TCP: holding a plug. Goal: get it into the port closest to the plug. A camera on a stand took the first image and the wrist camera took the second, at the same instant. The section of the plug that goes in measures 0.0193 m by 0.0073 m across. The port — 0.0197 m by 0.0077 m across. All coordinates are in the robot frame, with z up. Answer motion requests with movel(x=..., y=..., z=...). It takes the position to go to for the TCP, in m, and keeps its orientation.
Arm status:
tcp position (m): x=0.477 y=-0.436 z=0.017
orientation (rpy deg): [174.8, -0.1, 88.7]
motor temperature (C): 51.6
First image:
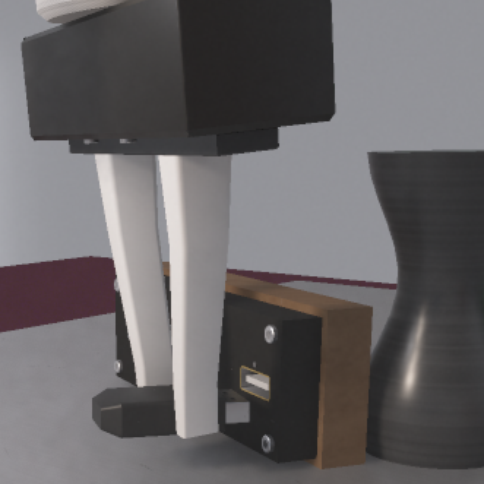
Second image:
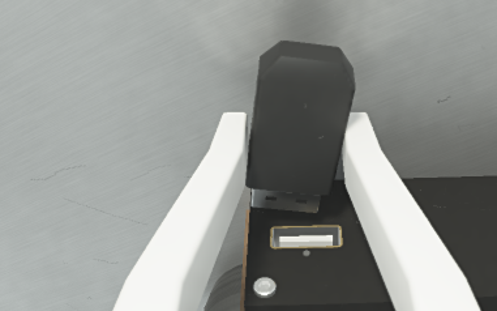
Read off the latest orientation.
[174.8, -0.1, 88.7]
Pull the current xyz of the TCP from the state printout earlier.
x=0.477 y=-0.436 z=0.017
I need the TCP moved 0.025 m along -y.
movel(x=0.477, y=-0.461, z=0.017)
